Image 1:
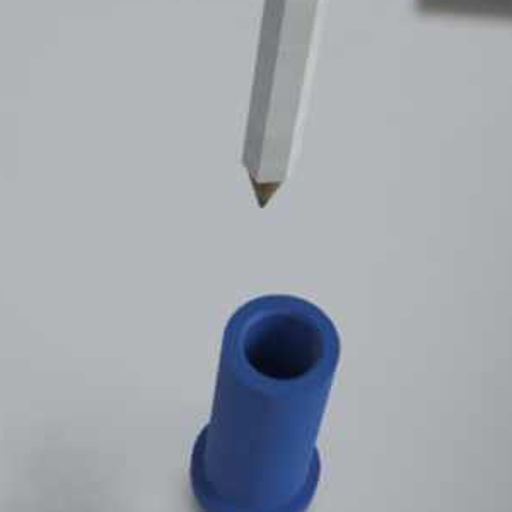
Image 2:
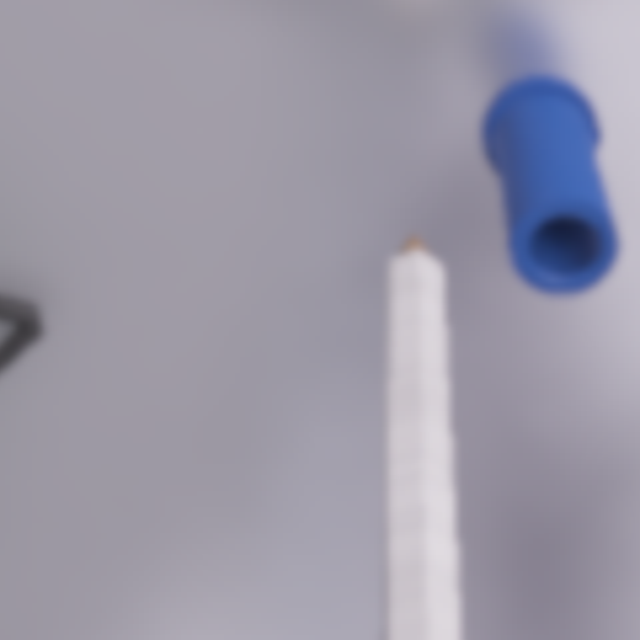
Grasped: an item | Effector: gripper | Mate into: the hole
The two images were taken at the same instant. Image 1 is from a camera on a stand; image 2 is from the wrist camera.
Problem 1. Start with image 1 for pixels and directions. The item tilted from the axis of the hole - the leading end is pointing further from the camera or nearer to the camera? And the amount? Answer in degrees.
further, 0.1 deg

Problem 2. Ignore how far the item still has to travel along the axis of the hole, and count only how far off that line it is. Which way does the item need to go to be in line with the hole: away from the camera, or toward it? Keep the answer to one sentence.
It needs to go toward the camera.

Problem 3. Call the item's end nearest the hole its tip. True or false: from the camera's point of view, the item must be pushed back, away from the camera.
False

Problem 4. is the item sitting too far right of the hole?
no

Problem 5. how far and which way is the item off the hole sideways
6.3 mm left

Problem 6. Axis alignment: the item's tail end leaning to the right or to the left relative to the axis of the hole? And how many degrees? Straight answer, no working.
left, 0.1 deg

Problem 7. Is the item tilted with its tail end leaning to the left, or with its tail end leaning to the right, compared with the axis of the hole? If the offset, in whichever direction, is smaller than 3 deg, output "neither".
neither

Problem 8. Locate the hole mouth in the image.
(281, 344)

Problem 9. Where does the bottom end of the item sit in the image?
(261, 206)

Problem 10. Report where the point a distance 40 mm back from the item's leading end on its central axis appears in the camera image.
(292, 24)

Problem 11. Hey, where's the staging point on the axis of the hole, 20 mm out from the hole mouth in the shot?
(297, 267)

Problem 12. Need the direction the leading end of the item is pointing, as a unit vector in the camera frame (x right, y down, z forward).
[0.03, 0.46, 0.89]

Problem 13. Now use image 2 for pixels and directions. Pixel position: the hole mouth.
(564, 248)

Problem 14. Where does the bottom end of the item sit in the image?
(413, 235)

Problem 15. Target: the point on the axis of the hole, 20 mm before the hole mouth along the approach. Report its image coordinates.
(580, 324)

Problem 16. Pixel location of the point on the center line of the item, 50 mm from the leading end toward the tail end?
(416, 457)

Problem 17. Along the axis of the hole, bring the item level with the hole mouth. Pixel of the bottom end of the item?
(413, 230)

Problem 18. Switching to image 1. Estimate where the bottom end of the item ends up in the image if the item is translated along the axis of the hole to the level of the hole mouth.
(260, 212)
